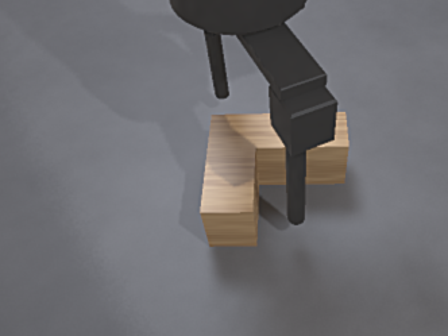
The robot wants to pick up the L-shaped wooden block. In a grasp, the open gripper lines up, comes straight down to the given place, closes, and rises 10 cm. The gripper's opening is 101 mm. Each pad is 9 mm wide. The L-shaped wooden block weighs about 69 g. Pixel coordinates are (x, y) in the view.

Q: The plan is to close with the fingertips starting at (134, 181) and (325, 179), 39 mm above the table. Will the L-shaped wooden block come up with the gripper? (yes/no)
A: no
